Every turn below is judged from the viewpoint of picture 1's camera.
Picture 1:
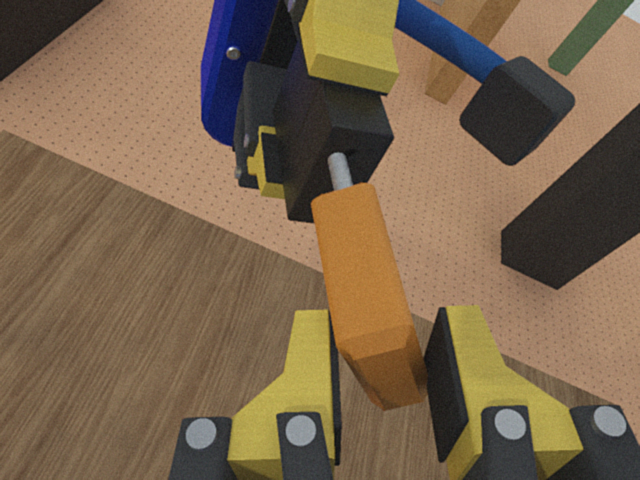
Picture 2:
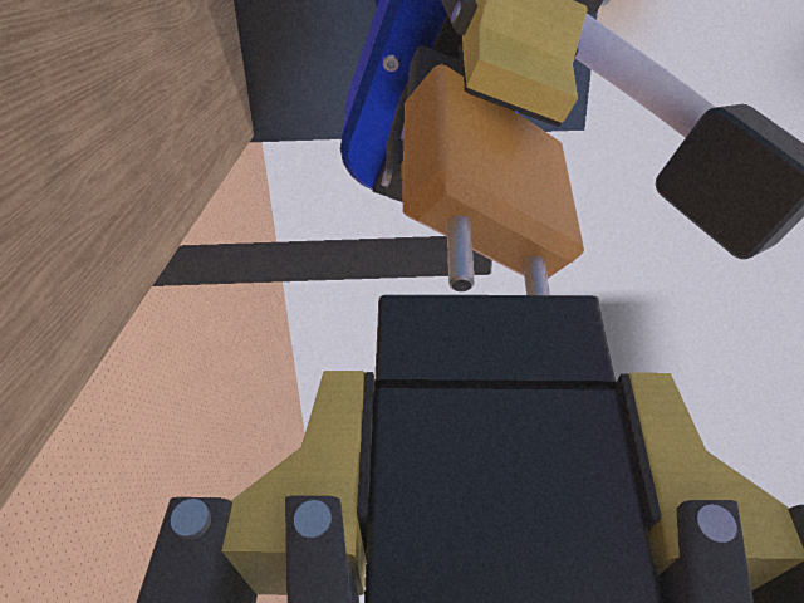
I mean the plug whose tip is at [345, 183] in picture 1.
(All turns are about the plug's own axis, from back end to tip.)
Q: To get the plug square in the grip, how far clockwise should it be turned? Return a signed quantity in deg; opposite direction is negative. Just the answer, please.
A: +14.4

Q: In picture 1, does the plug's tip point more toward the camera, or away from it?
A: Away
